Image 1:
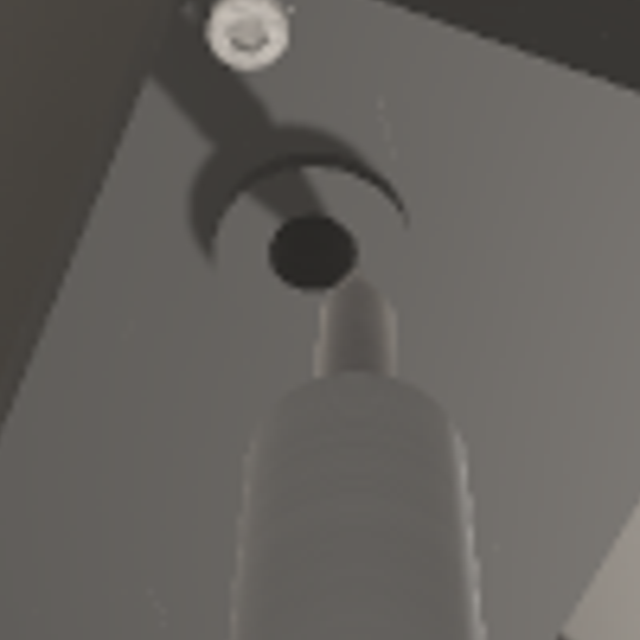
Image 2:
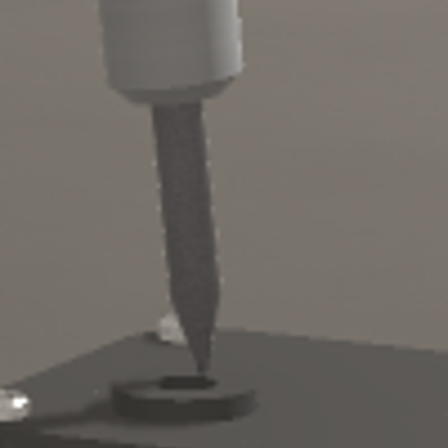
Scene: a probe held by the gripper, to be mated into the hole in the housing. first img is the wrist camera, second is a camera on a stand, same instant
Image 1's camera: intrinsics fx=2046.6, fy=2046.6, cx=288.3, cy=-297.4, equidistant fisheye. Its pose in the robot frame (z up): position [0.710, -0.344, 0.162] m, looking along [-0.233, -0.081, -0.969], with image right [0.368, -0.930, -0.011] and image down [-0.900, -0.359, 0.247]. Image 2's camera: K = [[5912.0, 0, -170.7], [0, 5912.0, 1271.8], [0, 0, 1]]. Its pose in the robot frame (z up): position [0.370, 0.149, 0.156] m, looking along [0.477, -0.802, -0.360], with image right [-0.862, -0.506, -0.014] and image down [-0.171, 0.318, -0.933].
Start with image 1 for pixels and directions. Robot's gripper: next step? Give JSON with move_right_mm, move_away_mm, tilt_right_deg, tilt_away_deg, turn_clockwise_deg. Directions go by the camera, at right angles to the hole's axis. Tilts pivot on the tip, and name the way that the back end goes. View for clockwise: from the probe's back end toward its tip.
{"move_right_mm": -3.3, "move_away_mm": -1.7, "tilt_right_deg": 1, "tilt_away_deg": 6, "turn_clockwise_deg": 0}
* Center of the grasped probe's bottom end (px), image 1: (355, 273)
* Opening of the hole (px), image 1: (312, 253)
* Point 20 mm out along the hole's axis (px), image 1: (312, 397)
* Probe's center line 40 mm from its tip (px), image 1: (356, 547)
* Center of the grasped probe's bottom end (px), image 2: (203, 374)
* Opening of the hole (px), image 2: (183, 383)
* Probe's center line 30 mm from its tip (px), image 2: (174, 77)
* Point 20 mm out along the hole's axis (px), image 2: (185, 184)
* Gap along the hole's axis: 0.2 mm
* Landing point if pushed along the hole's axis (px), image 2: (203, 376)
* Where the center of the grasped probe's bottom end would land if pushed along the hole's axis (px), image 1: (355, 271)
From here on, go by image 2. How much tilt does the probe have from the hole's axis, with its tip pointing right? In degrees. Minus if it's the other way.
+6
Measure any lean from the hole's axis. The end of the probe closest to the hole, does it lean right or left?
It leans right.
